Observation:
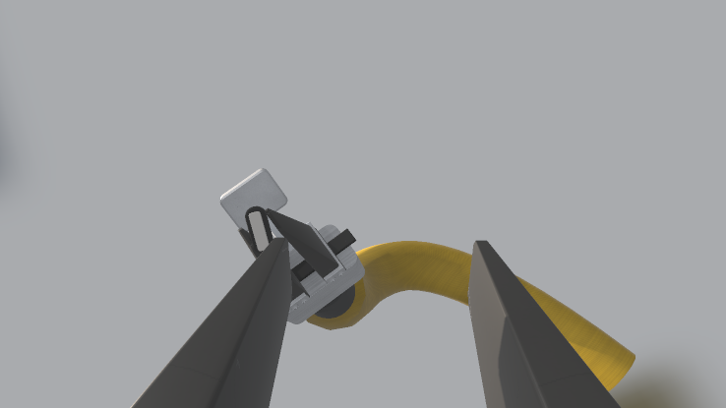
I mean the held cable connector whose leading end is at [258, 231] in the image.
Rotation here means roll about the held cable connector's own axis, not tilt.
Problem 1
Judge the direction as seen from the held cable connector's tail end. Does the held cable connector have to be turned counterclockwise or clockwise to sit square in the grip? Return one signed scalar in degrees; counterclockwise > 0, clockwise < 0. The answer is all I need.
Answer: -22.0
